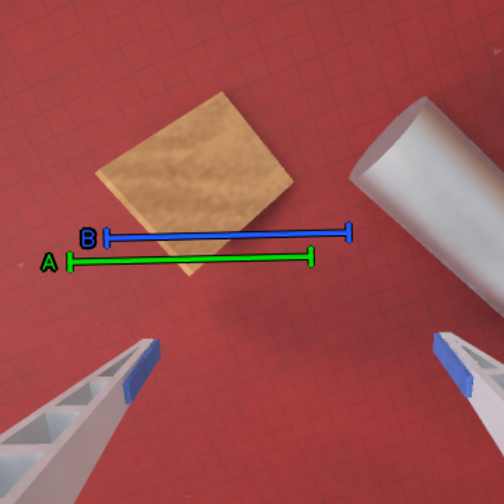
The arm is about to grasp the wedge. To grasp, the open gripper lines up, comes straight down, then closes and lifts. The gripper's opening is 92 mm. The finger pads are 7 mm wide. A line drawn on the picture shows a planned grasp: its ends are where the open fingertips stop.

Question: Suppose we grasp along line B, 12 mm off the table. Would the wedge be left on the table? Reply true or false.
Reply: true
